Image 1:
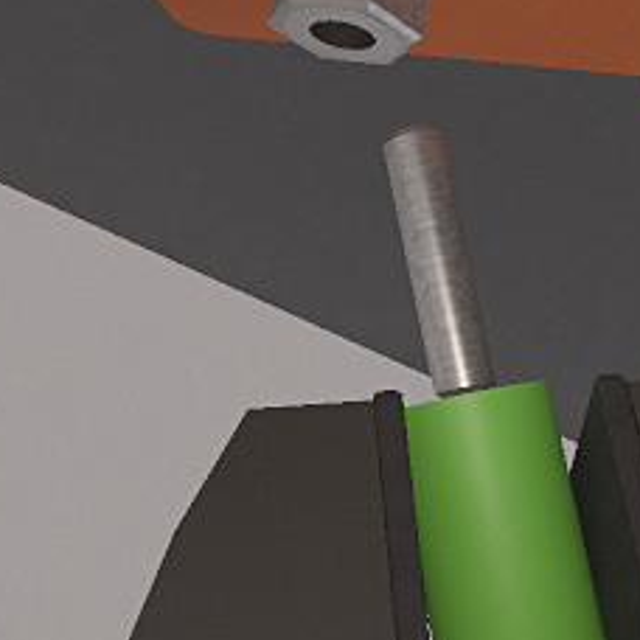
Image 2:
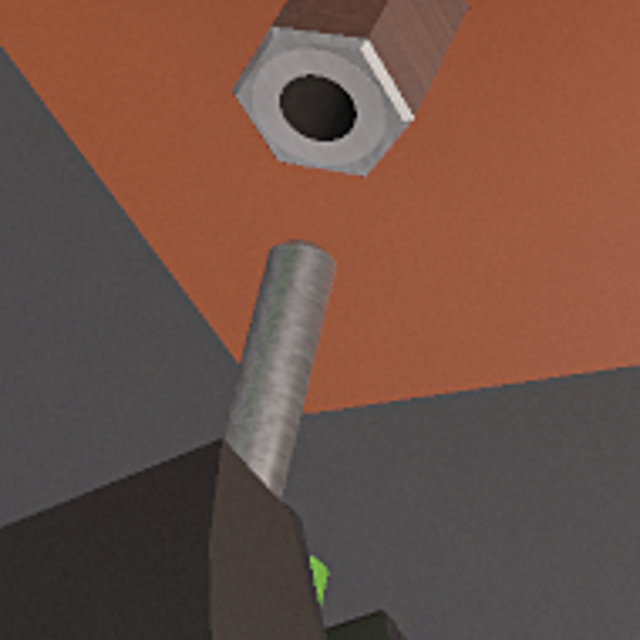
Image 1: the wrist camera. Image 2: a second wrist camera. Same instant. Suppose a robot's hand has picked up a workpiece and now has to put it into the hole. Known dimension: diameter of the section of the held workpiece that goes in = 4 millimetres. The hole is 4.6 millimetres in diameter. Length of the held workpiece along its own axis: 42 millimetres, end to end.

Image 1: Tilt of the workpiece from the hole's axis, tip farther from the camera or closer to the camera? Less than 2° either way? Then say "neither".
neither
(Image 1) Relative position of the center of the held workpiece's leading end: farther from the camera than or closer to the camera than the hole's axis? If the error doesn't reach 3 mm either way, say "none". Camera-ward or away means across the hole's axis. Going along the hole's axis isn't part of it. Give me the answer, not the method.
none
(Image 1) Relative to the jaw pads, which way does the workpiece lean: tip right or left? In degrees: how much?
7° left
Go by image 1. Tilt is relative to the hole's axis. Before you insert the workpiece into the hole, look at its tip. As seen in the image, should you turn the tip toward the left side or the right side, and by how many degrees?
The right side, 22 degrees
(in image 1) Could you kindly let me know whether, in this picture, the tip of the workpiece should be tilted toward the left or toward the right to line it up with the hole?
The tip should be tilted toward the right.
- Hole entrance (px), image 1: [342, 35]
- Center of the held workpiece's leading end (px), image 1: [410, 132]
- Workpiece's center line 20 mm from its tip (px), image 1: [473, 427]
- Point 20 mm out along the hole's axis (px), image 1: [285, 323]
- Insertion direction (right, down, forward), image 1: [0.18, -0.97, 0.19]
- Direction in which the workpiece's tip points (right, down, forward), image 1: [-0.20, -0.97, 0.15]
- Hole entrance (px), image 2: [317, 108]
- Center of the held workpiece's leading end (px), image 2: [304, 250]
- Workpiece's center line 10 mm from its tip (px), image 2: [264, 411]
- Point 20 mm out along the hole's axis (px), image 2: [182, 353]
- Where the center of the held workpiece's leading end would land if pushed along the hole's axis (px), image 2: [336, 188]
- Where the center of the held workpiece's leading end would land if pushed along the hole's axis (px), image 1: [425, 54]
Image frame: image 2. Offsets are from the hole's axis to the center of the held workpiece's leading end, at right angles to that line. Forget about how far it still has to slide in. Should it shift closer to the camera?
Yes
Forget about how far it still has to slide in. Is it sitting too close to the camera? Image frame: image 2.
No
